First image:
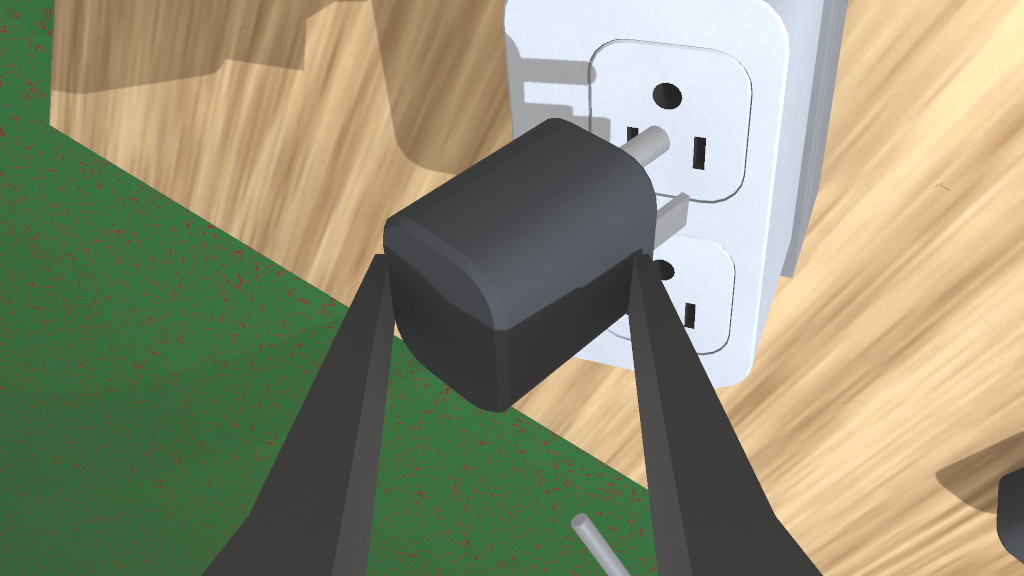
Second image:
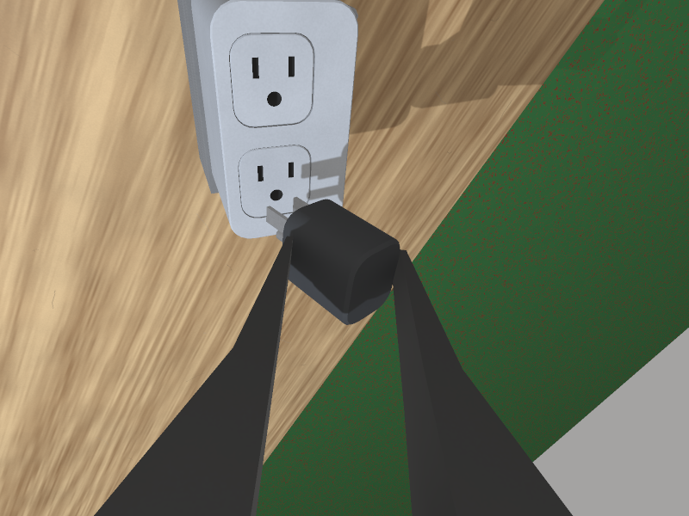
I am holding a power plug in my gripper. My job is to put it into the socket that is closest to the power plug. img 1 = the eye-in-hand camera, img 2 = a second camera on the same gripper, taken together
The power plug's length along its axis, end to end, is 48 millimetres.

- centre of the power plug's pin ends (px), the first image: (657, 166)
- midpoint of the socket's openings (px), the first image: (666, 124)
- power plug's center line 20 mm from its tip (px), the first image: (576, 225)
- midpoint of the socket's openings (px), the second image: (276, 182)
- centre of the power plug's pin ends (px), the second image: (280, 220)
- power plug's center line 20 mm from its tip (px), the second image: (315, 244)
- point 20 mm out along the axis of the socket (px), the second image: (290, 208)
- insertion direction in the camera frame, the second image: [-0.37, -0.61, 0.70]
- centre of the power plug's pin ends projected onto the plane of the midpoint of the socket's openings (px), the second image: (267, 193)
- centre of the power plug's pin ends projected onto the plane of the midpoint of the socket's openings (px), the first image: (688, 106)
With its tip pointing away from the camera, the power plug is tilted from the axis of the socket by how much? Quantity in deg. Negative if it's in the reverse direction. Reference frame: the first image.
-9
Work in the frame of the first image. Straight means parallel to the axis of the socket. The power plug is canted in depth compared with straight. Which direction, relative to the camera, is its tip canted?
Toward the camera
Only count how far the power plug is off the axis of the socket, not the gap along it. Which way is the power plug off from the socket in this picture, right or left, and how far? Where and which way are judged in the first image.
Right, 2.0 mm
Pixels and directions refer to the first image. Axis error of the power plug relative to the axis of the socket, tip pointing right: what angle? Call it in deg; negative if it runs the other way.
21
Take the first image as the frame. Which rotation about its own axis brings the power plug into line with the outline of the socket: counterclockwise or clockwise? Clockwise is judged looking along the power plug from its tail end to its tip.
counterclockwise
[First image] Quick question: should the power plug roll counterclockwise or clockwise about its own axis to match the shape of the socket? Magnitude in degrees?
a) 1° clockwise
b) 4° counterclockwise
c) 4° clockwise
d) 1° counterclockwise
b
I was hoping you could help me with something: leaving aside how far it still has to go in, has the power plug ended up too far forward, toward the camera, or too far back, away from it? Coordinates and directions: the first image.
forward
